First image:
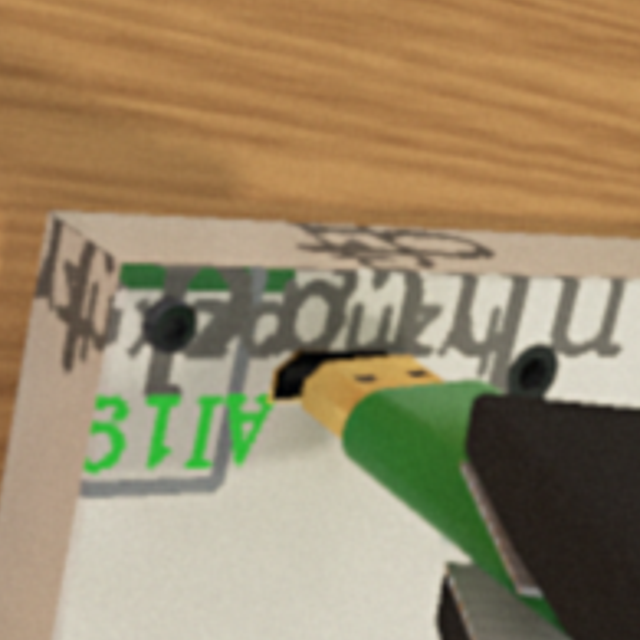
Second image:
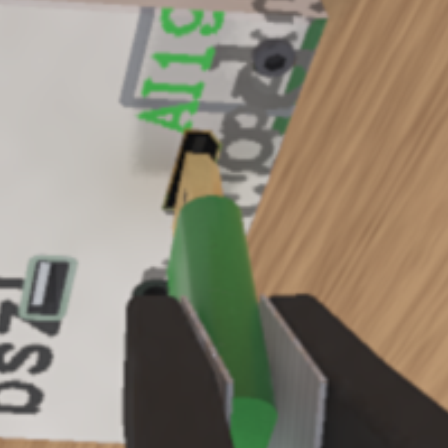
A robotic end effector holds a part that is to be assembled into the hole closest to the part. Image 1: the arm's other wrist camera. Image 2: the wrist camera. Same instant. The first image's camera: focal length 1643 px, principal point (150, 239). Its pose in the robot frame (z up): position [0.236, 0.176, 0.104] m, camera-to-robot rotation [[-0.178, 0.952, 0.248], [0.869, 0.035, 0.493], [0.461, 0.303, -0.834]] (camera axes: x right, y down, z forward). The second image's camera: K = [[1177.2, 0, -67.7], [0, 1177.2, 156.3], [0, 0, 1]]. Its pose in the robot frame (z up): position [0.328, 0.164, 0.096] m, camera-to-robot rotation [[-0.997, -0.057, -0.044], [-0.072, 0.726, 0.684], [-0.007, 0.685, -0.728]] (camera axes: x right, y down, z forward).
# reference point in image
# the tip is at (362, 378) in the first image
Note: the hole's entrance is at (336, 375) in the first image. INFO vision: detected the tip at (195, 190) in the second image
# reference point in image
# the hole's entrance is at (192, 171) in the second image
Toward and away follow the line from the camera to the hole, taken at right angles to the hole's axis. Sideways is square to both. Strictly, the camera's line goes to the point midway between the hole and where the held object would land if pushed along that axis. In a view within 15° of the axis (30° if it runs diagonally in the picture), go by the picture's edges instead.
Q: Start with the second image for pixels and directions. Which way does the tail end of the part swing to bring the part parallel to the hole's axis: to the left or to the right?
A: right

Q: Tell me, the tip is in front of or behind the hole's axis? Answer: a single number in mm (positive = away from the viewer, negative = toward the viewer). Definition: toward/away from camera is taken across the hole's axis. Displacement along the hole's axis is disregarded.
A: +1.7

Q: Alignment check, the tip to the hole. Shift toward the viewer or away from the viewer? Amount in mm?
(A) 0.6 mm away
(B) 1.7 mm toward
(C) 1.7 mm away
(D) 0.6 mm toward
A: B
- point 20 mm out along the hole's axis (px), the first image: (462, 459)
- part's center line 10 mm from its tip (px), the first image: (423, 424)
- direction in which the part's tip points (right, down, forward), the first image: [-0.46, -0.35, 0.81]
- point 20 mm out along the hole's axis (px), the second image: (218, 284)
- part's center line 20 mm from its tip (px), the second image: (212, 307)
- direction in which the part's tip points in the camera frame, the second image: [0.06, -0.69, 0.72]
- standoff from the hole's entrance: 2.0 mm
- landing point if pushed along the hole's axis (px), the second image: (193, 180)
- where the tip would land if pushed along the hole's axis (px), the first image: (351, 371)

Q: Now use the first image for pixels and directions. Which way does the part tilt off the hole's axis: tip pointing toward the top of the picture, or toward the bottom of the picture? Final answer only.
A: up
